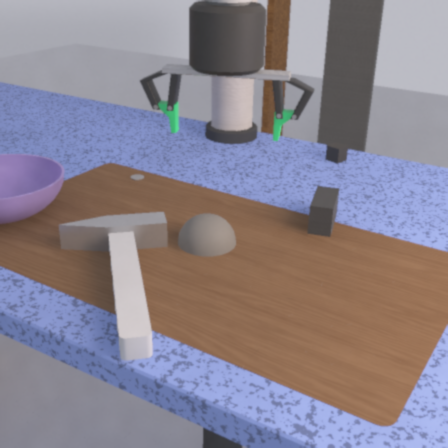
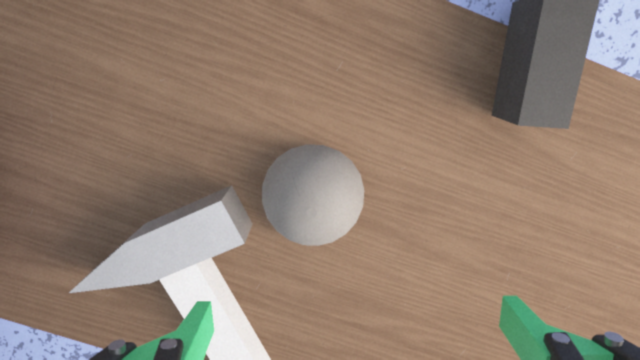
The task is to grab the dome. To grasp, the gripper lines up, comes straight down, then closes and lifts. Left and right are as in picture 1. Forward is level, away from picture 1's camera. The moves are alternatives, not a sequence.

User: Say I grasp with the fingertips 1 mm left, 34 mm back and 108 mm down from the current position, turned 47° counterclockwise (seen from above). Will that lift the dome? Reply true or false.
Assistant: false

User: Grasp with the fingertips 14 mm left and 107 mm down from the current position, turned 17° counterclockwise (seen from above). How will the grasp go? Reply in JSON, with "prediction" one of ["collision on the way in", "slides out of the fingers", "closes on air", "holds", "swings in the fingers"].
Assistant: {"prediction": "collision on the way in"}
